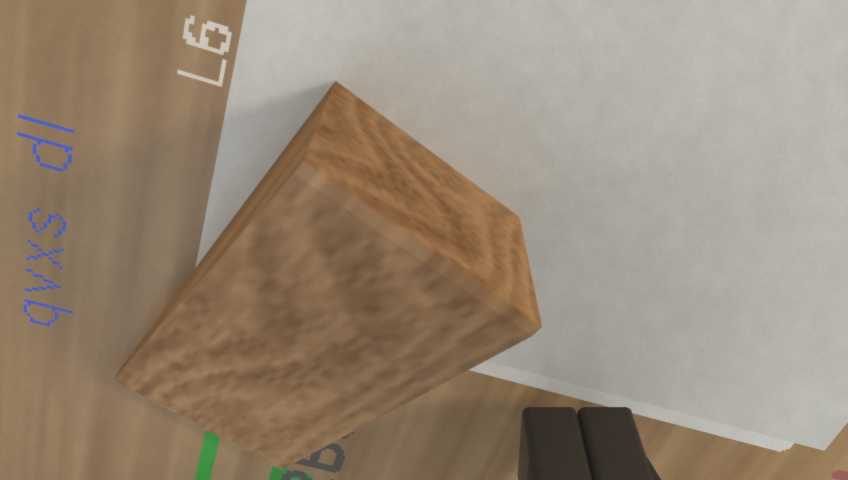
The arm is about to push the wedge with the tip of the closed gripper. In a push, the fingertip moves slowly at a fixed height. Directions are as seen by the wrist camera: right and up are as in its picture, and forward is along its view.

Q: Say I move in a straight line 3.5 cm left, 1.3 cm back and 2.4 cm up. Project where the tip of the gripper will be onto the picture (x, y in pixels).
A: [389, 325]

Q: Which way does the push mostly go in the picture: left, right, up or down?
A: left

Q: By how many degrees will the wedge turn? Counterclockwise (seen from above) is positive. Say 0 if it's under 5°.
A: 0

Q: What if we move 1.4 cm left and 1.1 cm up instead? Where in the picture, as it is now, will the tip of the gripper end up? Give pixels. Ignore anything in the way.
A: [500, 385]
